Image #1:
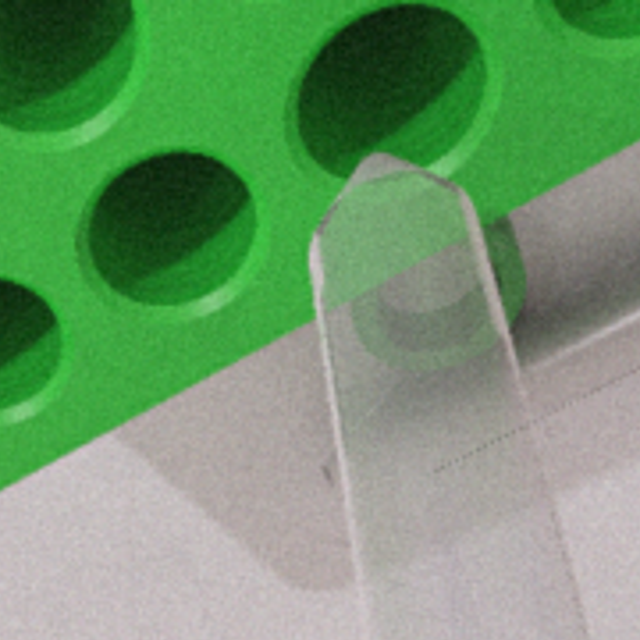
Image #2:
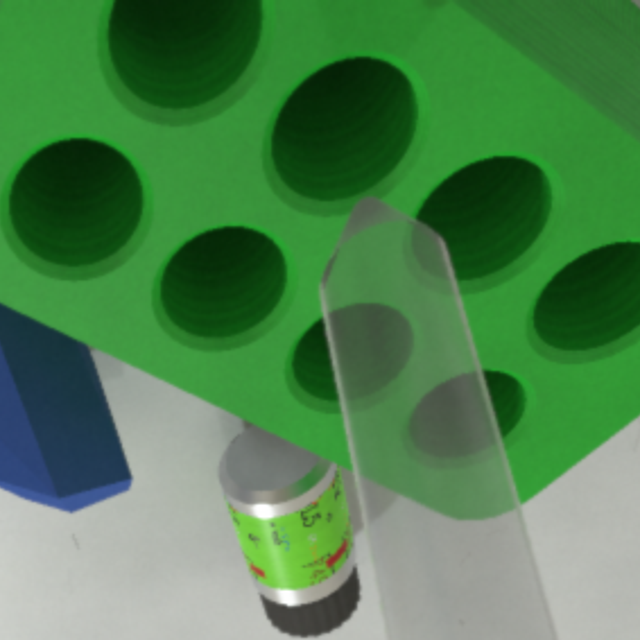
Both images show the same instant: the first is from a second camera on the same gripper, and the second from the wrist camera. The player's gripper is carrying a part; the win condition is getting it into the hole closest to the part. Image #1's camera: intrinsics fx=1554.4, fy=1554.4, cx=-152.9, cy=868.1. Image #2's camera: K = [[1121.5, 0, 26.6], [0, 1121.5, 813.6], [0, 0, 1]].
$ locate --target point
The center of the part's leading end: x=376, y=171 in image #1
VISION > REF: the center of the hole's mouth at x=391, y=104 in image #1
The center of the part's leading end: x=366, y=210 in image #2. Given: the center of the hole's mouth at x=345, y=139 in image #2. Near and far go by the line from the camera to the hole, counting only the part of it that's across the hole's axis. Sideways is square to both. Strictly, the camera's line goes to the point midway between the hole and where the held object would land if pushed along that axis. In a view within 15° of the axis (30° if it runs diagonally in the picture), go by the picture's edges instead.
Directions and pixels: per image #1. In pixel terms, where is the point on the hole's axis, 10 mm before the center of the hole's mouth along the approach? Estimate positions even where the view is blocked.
x=403, y=159
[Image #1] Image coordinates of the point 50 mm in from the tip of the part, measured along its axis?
x=454, y=542
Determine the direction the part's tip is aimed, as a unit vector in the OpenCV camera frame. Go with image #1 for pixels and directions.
[0.09, -0.80, 0.60]
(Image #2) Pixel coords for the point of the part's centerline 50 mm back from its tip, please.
x=444, y=534
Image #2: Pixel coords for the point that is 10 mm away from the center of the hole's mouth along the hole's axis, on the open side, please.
x=356, y=190
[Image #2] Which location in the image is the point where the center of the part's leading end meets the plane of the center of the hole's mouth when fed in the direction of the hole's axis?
x=353, y=154
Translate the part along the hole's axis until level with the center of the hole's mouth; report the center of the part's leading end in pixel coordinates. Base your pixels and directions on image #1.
x=364, y=110
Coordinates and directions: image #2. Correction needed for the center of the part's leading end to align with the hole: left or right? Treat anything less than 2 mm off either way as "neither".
neither
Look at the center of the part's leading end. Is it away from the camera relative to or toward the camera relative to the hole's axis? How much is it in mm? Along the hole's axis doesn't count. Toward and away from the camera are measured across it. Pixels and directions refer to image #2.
away, 2.3 mm
